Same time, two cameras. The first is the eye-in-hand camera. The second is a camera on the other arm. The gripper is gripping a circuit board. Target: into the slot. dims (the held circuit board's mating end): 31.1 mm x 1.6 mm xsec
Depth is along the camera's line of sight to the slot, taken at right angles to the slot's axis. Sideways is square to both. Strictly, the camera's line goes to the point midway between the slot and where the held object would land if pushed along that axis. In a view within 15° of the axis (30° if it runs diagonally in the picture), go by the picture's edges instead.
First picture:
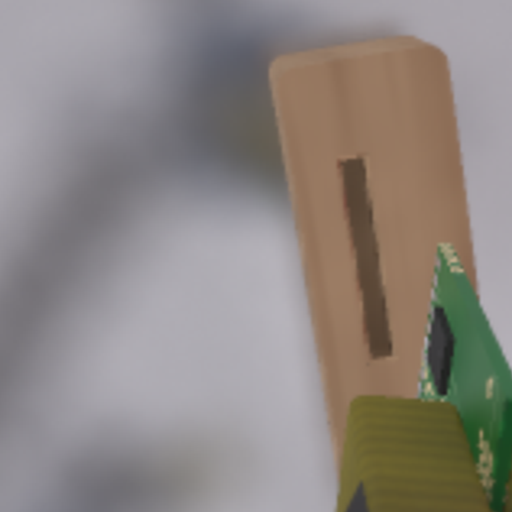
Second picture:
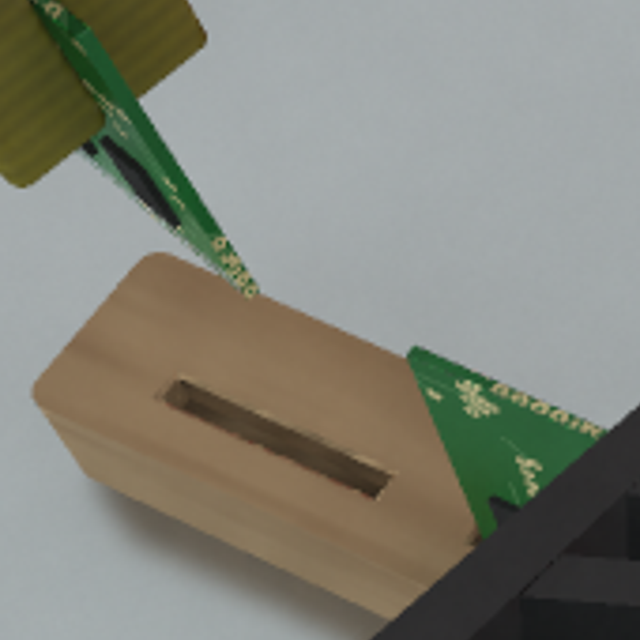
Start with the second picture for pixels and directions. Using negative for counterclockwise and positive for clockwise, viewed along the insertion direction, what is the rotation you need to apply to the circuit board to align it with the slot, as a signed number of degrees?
-15°

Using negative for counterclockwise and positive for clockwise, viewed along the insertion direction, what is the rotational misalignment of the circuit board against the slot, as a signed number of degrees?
+15°

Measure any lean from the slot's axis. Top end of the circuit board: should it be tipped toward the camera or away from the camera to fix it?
away

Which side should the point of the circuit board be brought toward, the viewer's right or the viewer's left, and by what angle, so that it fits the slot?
The viewer's left, 4°

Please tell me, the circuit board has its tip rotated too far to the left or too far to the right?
Too far to the right.

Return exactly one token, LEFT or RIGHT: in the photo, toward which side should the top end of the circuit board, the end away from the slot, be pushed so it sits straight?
RIGHT
